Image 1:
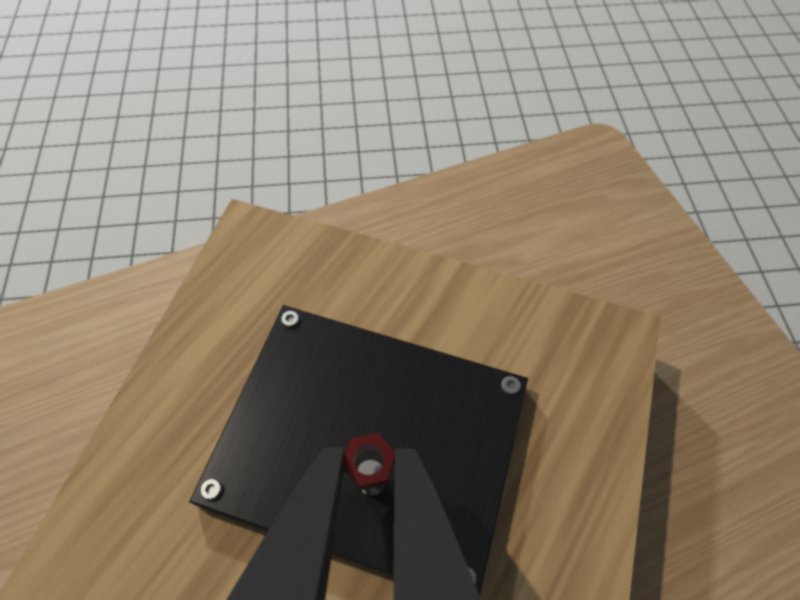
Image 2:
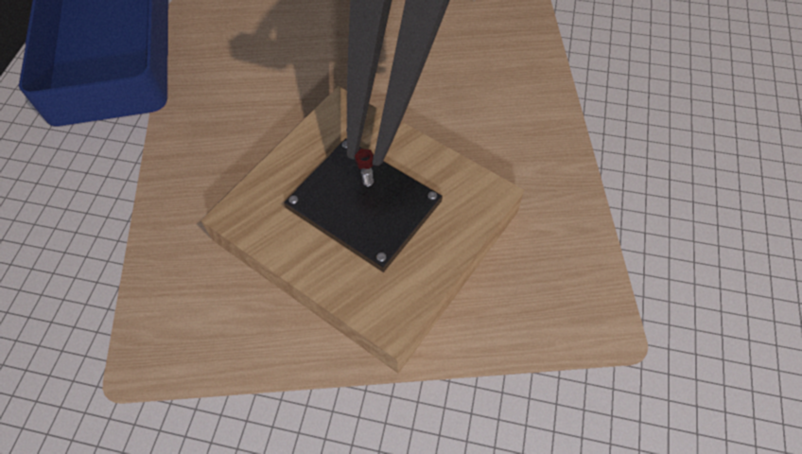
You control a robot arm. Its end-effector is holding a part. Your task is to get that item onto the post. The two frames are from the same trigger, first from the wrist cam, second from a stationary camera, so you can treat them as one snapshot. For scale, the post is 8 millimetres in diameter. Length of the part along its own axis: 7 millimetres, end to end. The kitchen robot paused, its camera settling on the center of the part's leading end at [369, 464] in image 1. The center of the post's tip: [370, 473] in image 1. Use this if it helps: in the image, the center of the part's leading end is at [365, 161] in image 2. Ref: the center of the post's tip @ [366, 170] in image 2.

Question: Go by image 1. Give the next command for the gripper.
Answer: It's lined up and straight, so slide it straight on.
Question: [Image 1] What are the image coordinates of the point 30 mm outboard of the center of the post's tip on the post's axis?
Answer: [366, 447]
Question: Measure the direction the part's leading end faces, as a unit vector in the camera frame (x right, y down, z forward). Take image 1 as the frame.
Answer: [-0.01, 0.48, 0.87]
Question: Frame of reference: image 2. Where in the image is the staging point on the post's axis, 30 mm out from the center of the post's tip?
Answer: [363, 145]
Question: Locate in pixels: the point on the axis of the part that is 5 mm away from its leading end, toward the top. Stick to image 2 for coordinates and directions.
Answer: [364, 157]
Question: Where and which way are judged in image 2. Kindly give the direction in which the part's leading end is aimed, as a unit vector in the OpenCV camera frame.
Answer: [0.02, 0.49, 0.87]
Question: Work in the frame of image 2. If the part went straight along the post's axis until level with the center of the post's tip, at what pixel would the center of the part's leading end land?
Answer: [366, 170]
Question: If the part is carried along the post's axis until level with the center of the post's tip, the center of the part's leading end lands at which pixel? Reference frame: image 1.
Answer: [370, 472]
